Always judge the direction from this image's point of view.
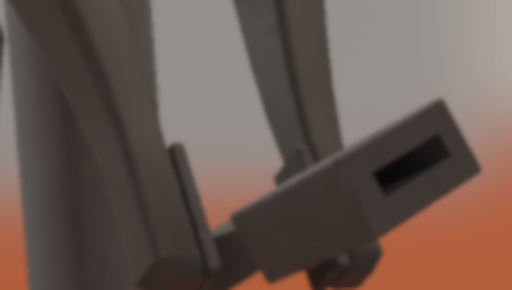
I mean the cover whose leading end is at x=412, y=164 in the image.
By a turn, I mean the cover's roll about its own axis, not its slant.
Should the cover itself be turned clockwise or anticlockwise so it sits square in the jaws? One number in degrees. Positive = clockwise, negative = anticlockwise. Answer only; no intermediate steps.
26
